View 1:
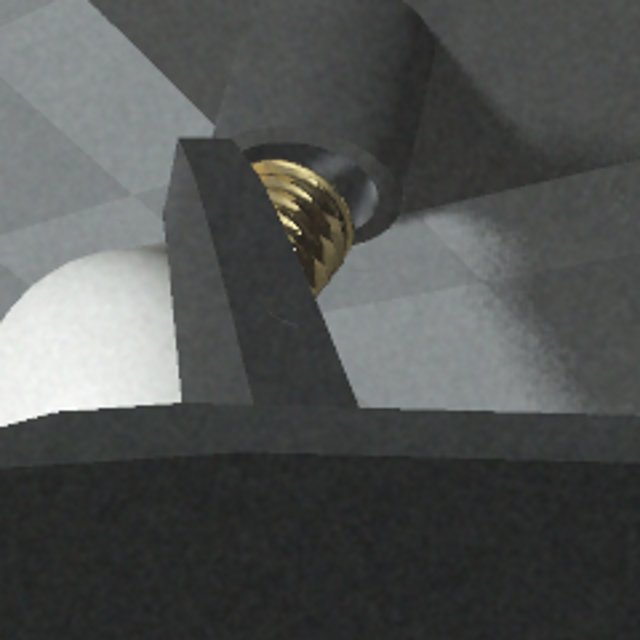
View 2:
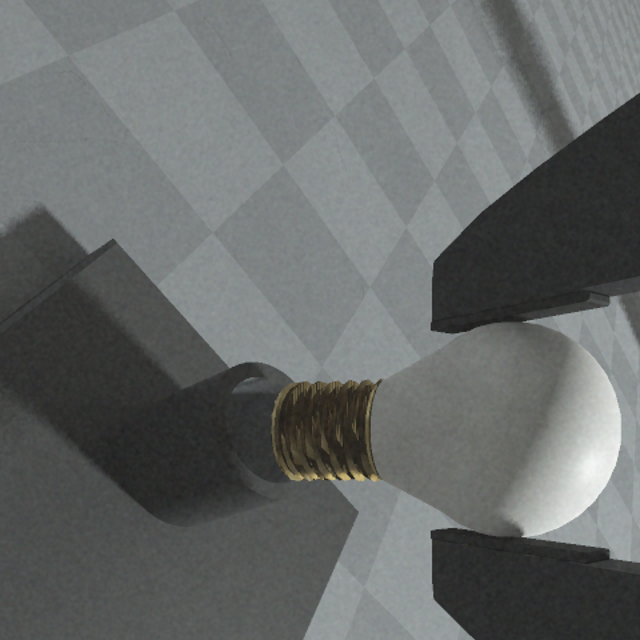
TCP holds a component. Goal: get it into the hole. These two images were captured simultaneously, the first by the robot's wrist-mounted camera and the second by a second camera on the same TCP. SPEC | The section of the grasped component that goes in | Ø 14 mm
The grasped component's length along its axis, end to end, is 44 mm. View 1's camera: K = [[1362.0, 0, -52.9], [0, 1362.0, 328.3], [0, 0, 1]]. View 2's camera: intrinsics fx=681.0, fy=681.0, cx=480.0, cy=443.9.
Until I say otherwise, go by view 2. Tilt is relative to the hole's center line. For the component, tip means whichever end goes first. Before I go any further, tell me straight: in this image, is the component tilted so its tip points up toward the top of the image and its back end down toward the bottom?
Yes
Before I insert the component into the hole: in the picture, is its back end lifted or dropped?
Dropped
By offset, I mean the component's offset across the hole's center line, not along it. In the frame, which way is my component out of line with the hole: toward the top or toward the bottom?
bottom
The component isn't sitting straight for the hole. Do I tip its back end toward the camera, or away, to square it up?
Toward
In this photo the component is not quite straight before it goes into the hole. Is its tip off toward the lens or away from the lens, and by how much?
Toward the lens, 13°
